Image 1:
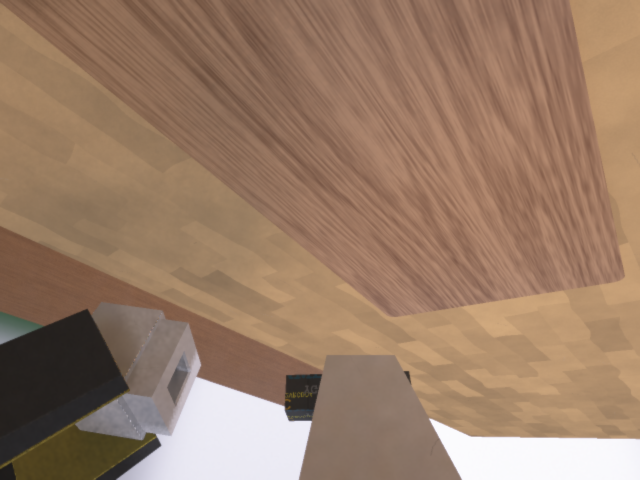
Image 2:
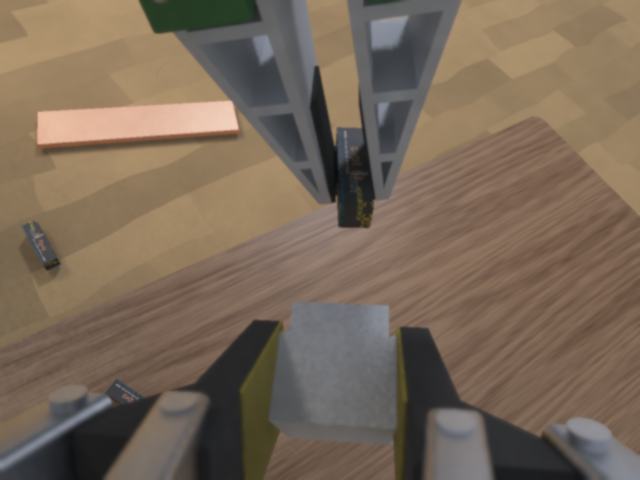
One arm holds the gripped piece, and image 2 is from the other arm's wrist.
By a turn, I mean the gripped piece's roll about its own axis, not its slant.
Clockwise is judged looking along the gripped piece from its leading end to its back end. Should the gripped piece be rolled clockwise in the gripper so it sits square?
No

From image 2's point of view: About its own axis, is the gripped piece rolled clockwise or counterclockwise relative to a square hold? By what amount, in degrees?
12° clockwise

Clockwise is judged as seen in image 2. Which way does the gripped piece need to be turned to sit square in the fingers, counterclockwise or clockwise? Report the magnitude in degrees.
12° counterclockwise
